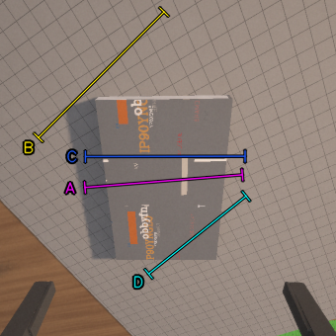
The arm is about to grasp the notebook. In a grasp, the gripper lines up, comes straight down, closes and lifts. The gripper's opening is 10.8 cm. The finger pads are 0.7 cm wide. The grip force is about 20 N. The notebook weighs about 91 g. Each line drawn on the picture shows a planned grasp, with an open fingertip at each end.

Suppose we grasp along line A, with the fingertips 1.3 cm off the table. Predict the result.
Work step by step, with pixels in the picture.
Open fingertips: [84, 187] and [242, 174]
Way in: clear.
Between the pads: nothing. They close 0.2 cm short of it.
Answer: The fingers miss it, and close on air.
